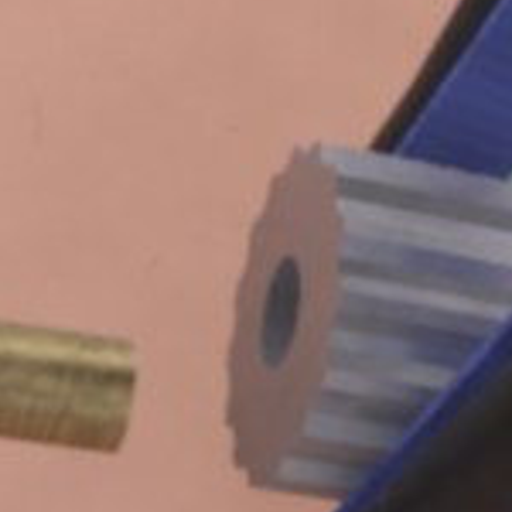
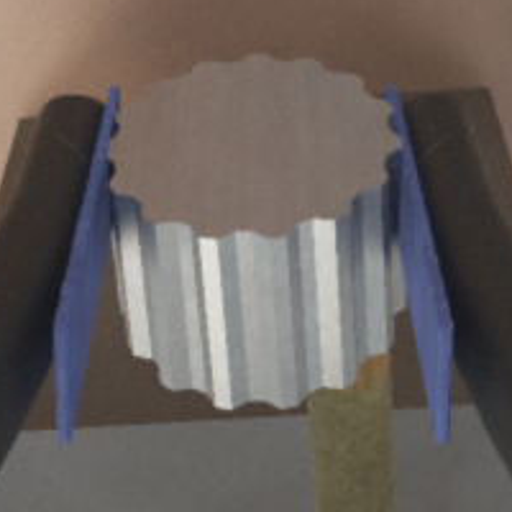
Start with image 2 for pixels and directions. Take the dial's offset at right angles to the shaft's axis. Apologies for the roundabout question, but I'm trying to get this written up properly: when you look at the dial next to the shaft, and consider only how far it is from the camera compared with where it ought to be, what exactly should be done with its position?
Move it farther from the camera
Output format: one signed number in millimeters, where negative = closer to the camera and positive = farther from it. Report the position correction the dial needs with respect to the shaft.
3.3
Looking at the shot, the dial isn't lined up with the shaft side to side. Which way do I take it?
Right
